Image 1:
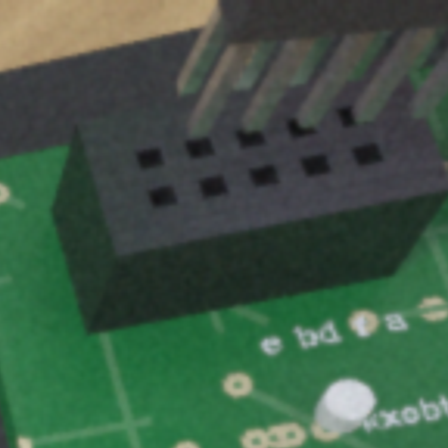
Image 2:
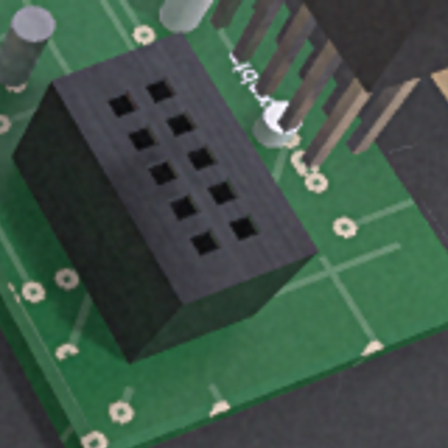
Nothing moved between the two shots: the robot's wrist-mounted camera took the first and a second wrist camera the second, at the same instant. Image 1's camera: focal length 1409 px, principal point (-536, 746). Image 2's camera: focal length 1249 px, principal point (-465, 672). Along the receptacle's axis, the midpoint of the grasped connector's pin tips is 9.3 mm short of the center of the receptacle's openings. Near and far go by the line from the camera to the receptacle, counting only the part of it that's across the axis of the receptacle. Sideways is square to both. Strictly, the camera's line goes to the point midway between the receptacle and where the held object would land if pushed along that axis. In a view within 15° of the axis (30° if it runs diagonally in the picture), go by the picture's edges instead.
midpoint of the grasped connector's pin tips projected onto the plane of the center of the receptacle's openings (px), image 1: (254, 192)
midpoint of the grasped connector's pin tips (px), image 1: (300, 99)
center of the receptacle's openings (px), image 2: (182, 164)
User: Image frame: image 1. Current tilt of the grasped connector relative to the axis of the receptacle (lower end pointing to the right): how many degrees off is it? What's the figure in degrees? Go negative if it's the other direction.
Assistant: -5
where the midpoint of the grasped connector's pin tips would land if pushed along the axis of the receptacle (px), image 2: (223, 161)
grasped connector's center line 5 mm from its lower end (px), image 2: (319, 29)
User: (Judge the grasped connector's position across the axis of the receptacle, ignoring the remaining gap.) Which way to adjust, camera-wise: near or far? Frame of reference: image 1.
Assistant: Far.
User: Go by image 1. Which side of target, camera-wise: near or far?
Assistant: Near.
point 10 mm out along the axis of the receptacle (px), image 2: (245, 79)
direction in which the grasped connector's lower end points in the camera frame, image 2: [0.09, 0.33, 0.94]
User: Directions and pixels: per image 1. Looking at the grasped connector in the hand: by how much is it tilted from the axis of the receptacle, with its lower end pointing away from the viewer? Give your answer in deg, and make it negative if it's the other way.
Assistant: -4
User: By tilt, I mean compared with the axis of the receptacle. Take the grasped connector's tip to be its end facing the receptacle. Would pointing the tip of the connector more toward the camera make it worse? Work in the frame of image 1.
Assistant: Yes
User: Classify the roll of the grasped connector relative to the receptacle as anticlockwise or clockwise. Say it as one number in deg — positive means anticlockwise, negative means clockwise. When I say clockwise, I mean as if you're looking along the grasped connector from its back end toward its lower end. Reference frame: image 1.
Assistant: -4
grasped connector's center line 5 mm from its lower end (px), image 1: (338, 38)
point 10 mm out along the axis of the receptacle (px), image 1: (308, 49)
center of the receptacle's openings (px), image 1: (258, 154)
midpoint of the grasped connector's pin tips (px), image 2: (285, 83)
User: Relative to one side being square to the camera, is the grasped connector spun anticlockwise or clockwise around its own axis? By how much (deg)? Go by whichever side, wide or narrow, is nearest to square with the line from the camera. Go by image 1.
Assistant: anticlockwise, 36°
